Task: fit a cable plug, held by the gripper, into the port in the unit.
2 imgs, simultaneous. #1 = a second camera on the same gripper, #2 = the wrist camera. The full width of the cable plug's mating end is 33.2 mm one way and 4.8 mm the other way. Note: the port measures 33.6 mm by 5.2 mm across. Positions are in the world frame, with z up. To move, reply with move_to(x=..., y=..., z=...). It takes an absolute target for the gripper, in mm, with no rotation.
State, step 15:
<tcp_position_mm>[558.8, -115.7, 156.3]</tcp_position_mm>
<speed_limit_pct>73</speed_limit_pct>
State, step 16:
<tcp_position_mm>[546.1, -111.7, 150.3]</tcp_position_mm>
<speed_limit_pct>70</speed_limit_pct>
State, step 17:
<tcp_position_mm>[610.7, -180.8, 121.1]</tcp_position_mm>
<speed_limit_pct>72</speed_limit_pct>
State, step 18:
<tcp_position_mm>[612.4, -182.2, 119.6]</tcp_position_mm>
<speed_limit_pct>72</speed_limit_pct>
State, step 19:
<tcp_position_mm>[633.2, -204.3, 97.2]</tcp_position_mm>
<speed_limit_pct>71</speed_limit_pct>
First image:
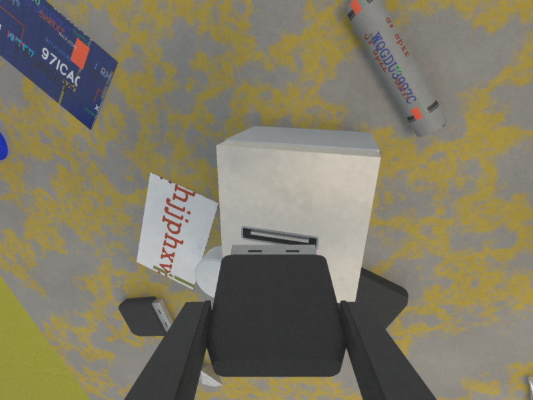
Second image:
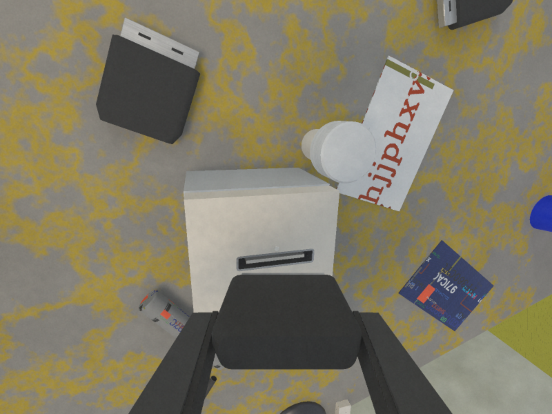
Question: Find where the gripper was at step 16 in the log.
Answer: [546.1, -111.7, 150.3]
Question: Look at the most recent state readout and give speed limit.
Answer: 71%
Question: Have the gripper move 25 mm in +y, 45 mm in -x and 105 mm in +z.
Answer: move_to(x=588.2, y=-179.3, z=202.2)
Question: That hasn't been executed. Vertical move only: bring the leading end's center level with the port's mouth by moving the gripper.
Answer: move_to(x=633.2, y=-204.3, z=85.1)
